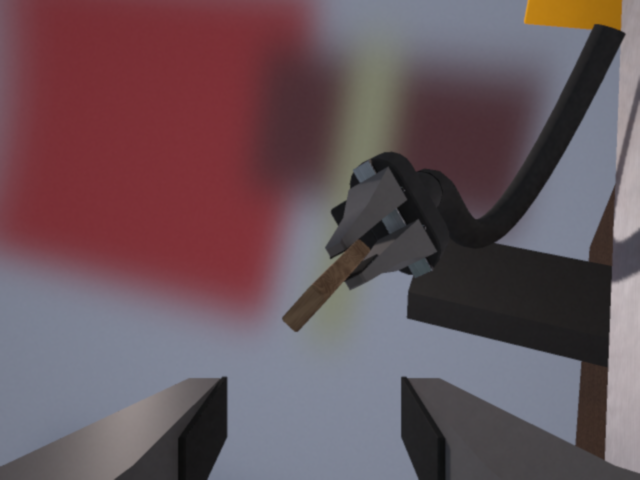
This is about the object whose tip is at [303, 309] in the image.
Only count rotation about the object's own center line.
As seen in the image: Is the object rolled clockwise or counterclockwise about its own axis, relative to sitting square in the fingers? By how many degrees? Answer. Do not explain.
18° counterclockwise
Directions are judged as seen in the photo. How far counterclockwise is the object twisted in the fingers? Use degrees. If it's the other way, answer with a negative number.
18
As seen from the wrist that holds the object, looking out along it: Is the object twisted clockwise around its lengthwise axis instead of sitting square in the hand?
yes
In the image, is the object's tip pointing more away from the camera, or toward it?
toward
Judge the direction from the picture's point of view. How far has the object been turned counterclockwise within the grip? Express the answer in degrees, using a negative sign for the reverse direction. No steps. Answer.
18
